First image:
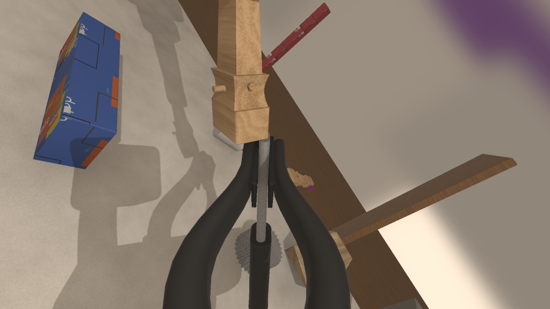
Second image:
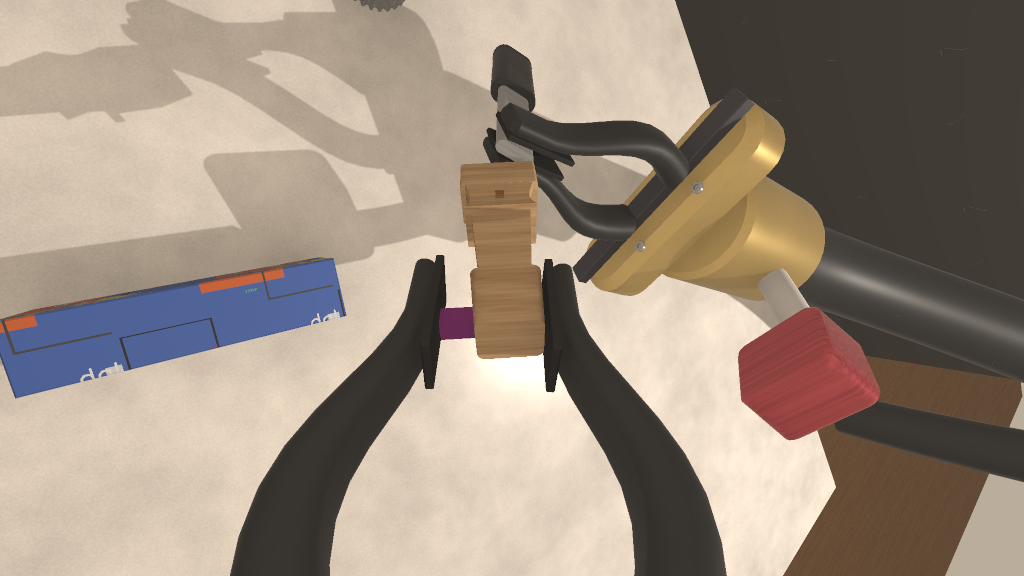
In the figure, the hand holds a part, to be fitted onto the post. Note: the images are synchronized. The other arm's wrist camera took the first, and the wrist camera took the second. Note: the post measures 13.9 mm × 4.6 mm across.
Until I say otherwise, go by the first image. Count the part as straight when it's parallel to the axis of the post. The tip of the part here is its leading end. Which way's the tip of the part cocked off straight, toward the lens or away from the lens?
Away
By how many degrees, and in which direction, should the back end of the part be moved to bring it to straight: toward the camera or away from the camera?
3.5°, away from the camera
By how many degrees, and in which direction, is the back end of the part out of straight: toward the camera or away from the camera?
3.5°, toward the camera
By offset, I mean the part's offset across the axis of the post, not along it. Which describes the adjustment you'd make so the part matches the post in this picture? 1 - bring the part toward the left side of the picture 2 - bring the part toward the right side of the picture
2
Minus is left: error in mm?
-11.0 mm
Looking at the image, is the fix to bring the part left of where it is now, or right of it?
The fix is to bring it right.
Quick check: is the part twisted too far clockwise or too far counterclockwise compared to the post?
counterclockwise
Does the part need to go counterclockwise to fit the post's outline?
No
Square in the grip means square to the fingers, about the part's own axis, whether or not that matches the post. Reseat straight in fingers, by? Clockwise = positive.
+4.1°
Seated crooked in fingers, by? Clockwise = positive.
-4.1°
